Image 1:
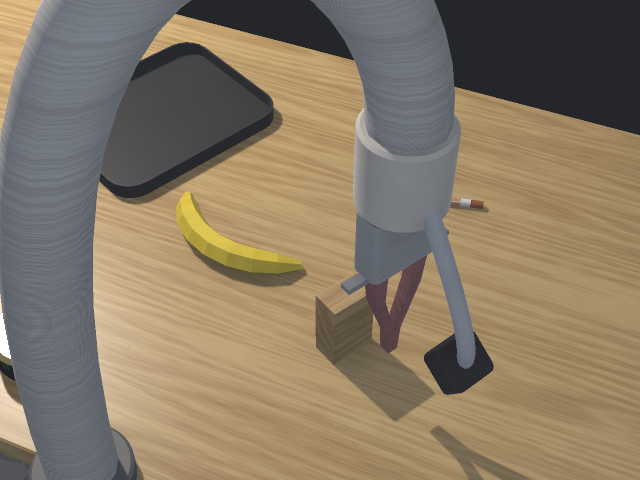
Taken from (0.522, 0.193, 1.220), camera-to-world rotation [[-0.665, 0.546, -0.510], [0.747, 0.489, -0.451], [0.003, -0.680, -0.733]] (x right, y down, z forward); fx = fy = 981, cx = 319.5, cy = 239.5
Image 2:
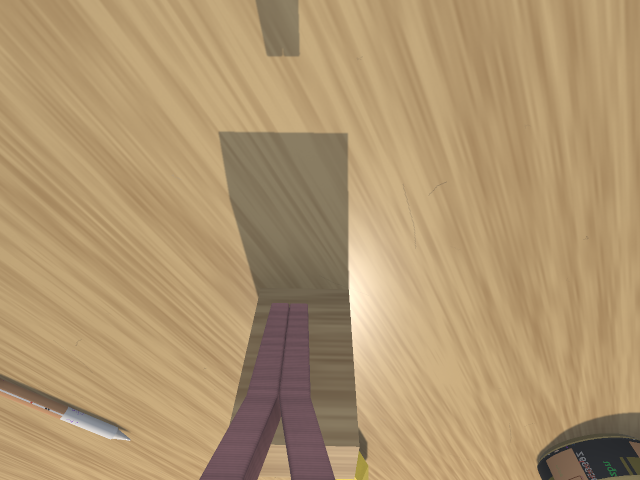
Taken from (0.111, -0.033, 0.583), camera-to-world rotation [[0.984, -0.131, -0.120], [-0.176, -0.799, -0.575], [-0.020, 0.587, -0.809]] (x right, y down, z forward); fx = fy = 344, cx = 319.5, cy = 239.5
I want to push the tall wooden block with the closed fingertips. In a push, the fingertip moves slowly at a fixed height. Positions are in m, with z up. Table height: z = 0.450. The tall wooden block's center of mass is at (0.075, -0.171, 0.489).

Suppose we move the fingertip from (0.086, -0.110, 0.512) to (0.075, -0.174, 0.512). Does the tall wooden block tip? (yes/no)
yes

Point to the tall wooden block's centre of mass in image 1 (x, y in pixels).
(344, 319)
